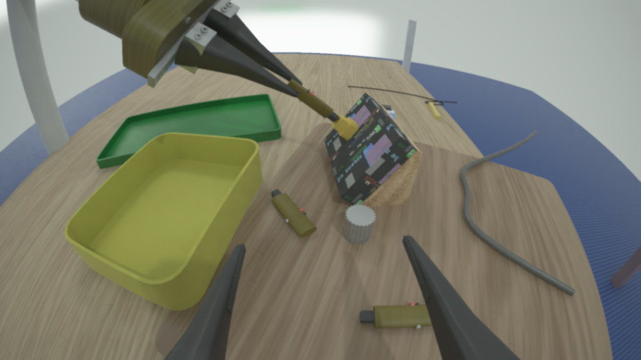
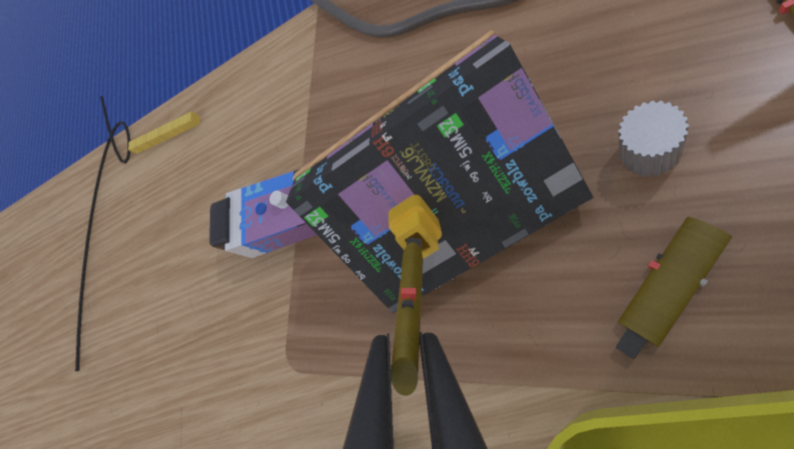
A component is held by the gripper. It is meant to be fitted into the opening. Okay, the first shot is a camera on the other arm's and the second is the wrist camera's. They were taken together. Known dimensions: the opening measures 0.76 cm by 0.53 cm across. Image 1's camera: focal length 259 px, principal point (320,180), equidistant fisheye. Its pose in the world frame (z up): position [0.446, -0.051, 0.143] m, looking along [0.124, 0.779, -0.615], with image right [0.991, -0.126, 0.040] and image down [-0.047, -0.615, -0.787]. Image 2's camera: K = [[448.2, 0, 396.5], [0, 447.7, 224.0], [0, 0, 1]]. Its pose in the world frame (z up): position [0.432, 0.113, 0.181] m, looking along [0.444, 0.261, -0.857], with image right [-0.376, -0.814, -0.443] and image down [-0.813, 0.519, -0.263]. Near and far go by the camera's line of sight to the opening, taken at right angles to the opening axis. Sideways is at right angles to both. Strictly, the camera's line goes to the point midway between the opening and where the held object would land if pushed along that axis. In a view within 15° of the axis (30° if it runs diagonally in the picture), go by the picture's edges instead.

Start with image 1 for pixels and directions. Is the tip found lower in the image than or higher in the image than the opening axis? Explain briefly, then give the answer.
Tip at (336,119), opening at (336,120)
Gap along the axis ≈ 0.6 mm
Pushed straight in, it lands at (336,119)
Its miss has a component of 1.0 px up in the image
Scale that way ≈ 1.15 px/mm
Offset = 1.0 / 1.15 = 0.9 mm
Answer: higher
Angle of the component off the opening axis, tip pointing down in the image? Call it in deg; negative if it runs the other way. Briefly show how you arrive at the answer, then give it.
Tip at (336,119)
50 mm back along its center line: (289,85)
If it were straight, that would be at (289,87)
The difference has a component of 2.5 px up in the image
At about 1.22 px/mm, that's 2.5 / 1.22 = 2.0 mm
Its back end leans asin(2.0 / 50) = 2° that way, so its tip points down in the image
Answer: 2
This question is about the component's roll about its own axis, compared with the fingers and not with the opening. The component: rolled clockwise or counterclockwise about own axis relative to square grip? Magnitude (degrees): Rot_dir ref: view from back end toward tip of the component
0°
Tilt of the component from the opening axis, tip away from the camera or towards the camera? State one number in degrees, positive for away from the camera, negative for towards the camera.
-8
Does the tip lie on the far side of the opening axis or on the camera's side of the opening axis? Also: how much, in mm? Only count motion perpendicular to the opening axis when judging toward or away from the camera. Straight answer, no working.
far side, 0.9 mm
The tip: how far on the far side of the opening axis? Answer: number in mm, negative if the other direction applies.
0.9
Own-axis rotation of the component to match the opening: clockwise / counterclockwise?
counterclockwise
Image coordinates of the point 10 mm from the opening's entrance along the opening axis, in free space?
(327,114)
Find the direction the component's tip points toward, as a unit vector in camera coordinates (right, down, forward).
[0.78, 0.51, 0.36]
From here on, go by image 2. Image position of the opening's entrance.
(417,244)
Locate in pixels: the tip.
(414,245)
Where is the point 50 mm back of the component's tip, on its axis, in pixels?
(404,371)
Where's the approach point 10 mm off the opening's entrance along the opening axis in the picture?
(420,261)
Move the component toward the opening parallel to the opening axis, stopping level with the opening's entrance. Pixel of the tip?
(413,244)
